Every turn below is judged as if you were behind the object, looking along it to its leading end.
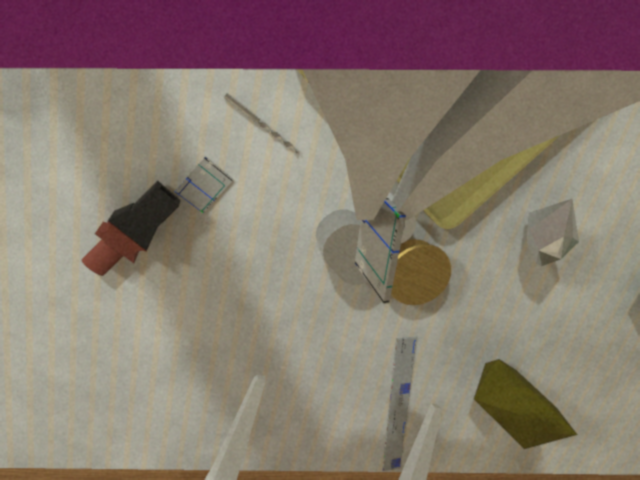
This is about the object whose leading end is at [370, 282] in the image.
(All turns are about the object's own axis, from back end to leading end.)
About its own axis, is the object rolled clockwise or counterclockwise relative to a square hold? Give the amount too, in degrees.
Counterclockwise, 18.7°
